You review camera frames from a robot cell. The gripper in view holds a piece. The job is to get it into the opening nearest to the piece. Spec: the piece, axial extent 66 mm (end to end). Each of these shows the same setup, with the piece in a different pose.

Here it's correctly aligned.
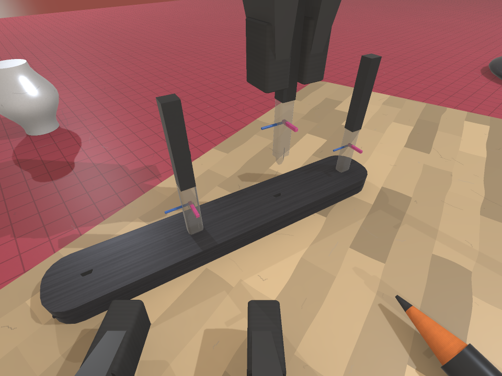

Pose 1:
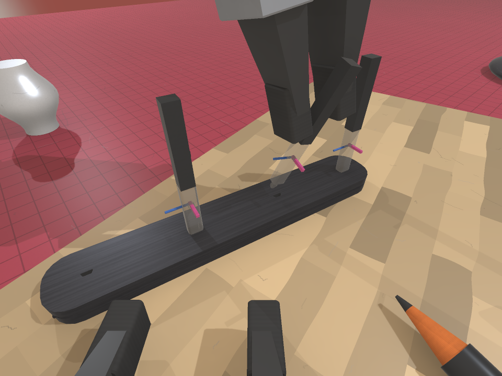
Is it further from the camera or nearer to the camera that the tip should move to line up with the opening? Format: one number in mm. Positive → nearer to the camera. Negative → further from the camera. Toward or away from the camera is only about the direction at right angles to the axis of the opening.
0.0

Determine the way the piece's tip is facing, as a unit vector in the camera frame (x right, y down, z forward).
[-0.36, 0.65, 0.67]

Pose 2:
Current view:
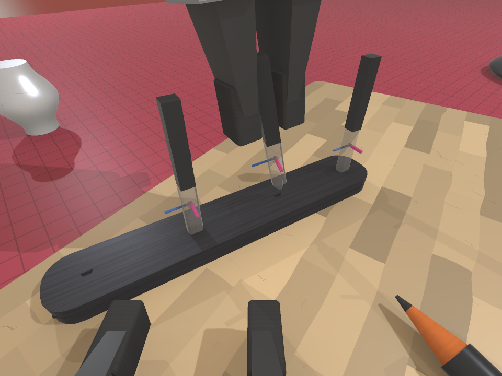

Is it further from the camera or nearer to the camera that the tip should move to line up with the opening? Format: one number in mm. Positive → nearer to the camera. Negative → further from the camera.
-1.2

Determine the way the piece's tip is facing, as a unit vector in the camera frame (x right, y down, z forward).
[0.19, 0.63, 0.75]

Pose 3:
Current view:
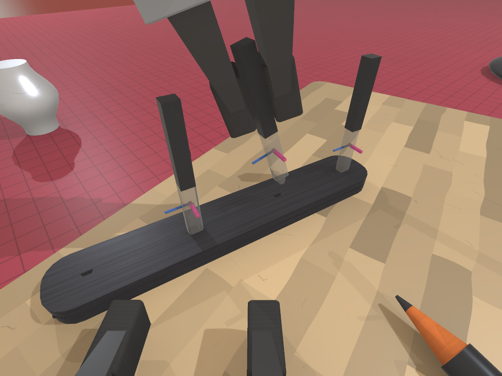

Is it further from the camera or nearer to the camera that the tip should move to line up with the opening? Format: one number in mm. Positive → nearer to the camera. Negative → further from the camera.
-2.8

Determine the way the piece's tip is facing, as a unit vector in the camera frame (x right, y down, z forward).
[0.27, 0.64, 0.72]

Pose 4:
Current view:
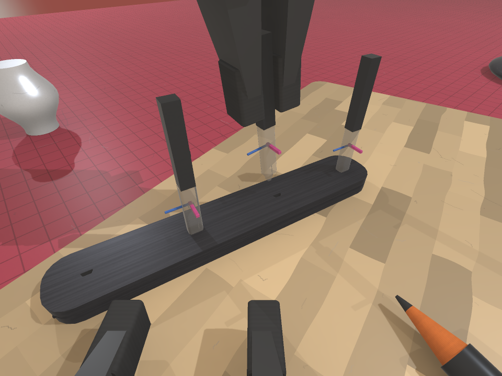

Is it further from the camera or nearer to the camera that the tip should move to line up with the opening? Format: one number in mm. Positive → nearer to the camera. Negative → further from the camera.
1.0

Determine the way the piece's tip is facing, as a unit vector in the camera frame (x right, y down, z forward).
[0.10, 0.72, 0.69]

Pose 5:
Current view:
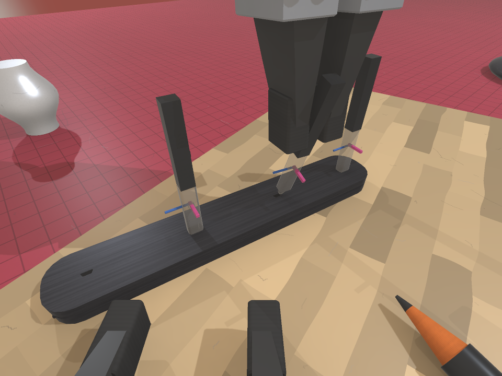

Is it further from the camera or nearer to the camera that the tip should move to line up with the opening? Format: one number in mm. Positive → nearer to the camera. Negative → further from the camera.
1.3

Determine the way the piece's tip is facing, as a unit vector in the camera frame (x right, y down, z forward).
[-0.17, 0.58, 0.80]

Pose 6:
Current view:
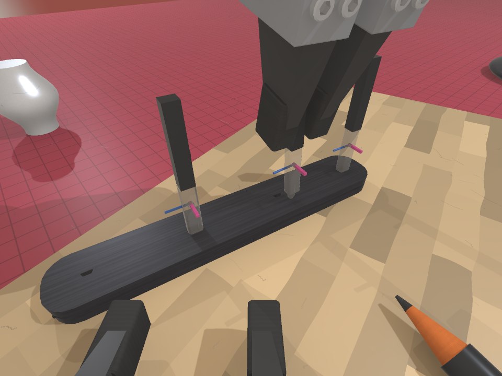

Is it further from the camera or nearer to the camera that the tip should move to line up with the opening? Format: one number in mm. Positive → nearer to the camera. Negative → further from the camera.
-1.5

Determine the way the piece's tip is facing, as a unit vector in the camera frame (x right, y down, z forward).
[0.07, 0.73, 0.68]

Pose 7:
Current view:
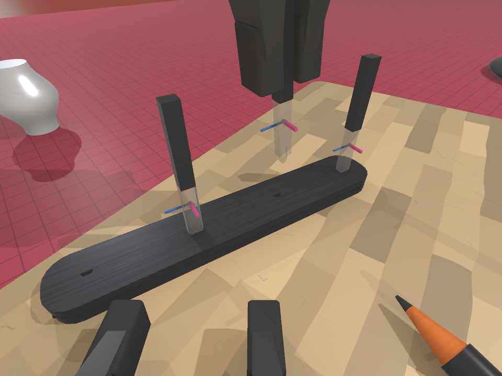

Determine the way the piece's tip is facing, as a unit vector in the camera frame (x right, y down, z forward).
[0.09, 0.72, 0.69]
